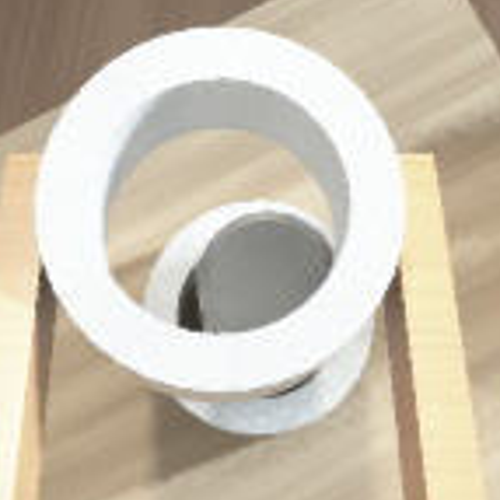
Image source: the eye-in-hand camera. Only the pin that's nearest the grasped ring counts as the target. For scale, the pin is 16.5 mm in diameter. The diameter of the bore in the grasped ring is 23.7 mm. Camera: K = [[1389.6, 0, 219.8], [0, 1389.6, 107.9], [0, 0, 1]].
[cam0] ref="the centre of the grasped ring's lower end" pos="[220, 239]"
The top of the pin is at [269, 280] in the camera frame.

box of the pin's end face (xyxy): [209, 220, 329, 340]
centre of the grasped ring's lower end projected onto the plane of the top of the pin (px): [220, 256]

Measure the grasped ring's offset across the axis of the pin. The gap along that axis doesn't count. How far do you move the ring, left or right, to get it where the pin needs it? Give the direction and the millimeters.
5.6 mm right

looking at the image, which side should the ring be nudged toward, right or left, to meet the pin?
right

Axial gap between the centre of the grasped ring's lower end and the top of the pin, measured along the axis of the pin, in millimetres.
Hard to tell from nearly end-on: roughly 6 to 23 mm. A look from the side would help.
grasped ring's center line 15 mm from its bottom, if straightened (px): [220, 216]
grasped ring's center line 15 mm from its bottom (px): [220, 211]
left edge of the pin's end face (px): [209, 279]
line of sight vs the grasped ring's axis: 10°
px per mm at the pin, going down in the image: 8.8

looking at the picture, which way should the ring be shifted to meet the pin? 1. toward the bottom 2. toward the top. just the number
1

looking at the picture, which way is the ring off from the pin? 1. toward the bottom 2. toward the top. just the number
2

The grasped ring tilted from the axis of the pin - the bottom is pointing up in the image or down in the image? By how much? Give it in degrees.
down, 2°
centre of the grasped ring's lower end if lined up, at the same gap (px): [274, 264]
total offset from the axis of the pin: 6.2 mm
